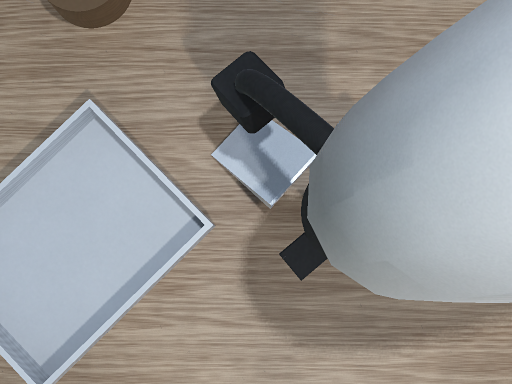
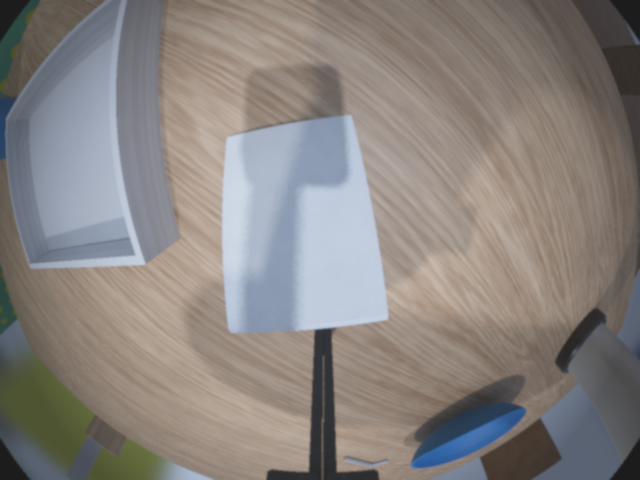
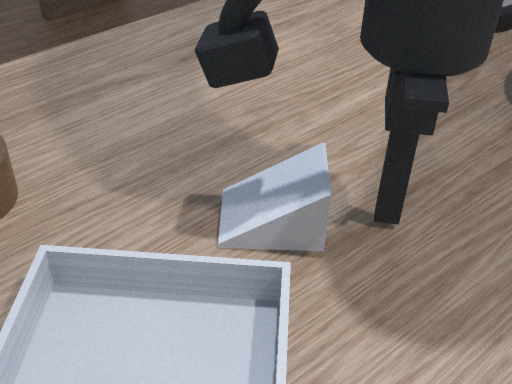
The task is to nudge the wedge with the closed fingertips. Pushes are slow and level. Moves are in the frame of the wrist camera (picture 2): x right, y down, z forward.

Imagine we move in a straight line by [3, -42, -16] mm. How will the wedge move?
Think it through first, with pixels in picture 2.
The push goes from [323, 335] to [330, 255].
In picture 2, it goes mostly up.
The center of mass is at [300, 230]. Projected to the push's height, it's at [302, 223].
The push's line passes right of the center of mass.
Pushing up, right of the center of mass, turns it counterclockwise.
Answer: It slides, and turns counterclockwise by about 10° (seen from above).
